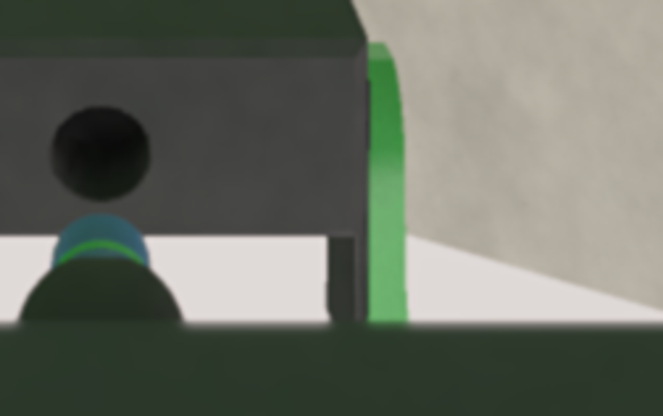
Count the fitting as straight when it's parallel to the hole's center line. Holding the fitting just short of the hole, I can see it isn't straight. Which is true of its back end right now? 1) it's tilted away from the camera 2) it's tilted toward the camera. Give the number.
2
